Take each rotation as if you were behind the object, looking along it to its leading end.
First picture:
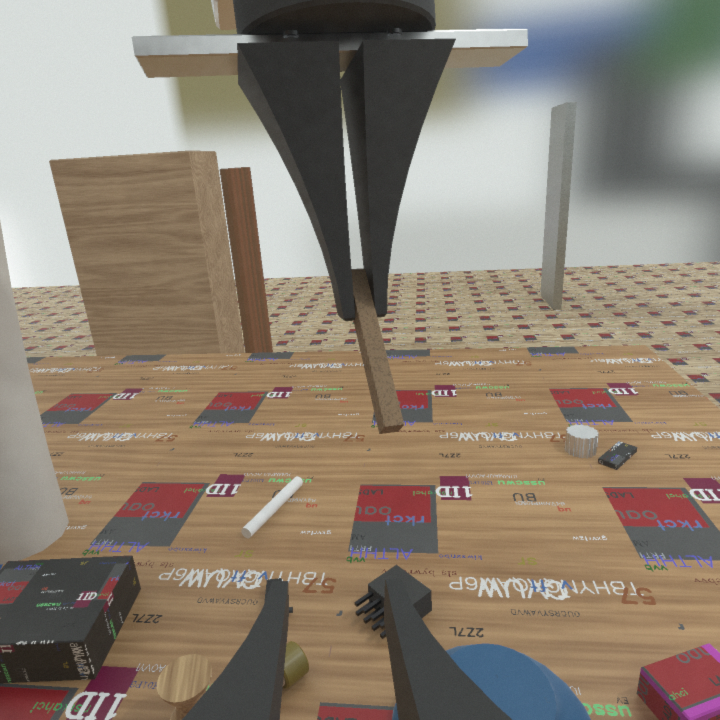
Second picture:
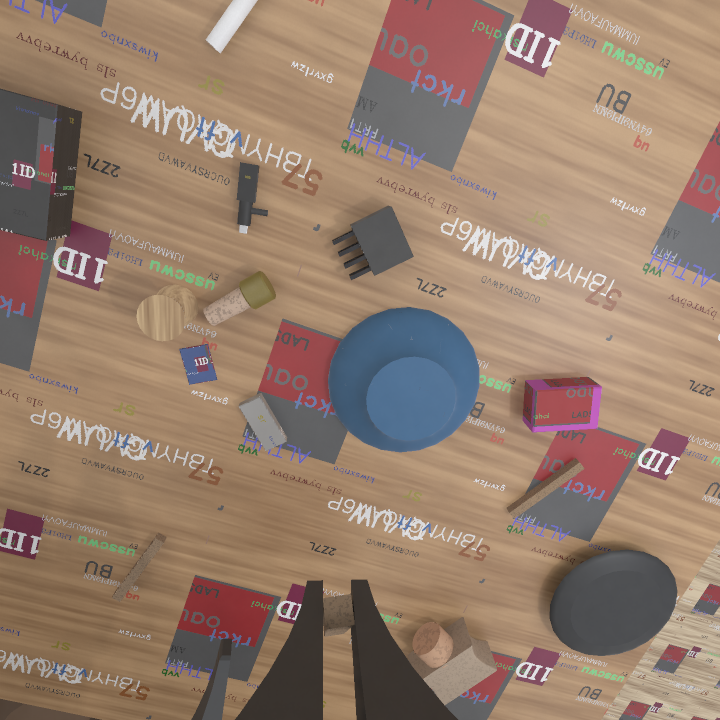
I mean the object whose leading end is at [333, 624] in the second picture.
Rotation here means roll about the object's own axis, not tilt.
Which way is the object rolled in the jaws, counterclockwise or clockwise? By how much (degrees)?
Counterclockwise, 7 deg
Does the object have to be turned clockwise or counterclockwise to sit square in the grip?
Clockwise
